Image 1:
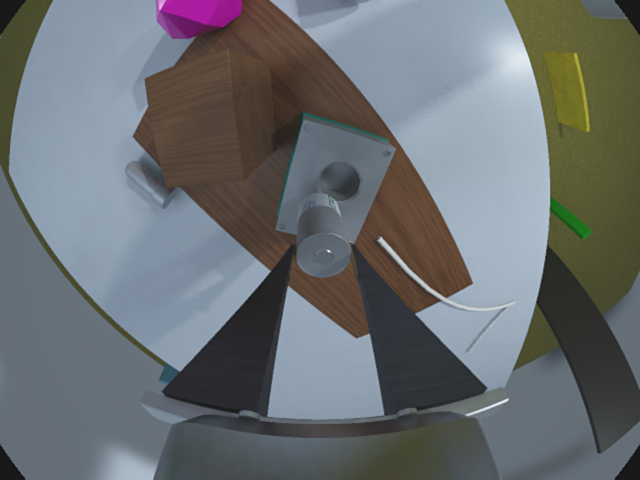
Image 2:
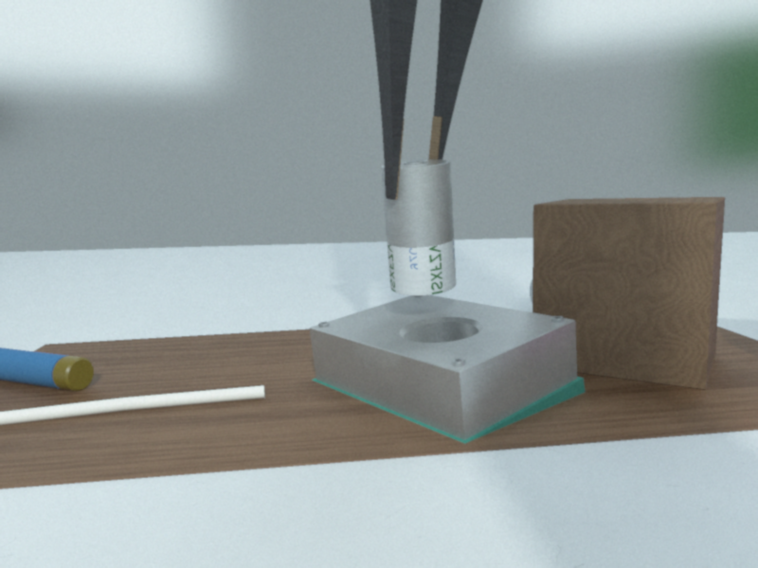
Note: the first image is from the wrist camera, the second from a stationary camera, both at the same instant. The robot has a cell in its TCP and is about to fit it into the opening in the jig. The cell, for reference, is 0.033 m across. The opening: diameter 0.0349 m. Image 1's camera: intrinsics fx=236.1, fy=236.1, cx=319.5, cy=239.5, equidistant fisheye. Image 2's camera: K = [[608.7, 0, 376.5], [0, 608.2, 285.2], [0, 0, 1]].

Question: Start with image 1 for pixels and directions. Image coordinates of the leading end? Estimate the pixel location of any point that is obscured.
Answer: [318, 211]

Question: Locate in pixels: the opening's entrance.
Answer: [339, 183]

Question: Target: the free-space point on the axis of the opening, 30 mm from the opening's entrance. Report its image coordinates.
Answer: [343, 199]

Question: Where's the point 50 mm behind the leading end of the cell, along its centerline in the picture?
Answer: [322, 246]

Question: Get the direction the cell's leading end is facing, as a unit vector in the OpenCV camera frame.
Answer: [-0.06, -0.54, 0.84]

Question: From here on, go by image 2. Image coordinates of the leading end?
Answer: [423, 285]

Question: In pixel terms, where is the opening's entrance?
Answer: [440, 329]

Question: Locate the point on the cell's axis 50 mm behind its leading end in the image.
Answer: [416, 186]

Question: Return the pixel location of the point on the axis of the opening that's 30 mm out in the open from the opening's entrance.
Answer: [435, 266]

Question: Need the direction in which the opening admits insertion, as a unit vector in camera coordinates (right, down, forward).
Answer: [0.10, 0.97, 0.22]

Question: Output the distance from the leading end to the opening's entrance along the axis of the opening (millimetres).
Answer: 15.6 mm

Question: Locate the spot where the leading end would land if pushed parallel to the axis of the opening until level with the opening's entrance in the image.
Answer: [426, 315]

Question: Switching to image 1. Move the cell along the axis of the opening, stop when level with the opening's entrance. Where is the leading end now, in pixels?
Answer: [318, 203]

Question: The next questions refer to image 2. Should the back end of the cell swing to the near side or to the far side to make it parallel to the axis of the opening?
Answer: Far side

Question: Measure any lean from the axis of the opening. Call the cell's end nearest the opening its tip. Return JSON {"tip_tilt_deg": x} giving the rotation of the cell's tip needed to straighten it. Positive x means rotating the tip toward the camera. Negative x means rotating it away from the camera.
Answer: {"tip_tilt_deg": 4}

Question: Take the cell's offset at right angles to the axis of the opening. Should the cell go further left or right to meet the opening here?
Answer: right

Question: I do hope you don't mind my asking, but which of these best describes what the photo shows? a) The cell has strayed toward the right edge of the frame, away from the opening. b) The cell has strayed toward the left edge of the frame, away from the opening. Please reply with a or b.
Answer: b

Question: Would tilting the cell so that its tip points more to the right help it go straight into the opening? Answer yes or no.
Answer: yes

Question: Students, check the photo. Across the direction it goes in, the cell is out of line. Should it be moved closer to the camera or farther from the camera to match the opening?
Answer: Closer

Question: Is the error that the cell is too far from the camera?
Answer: Yes
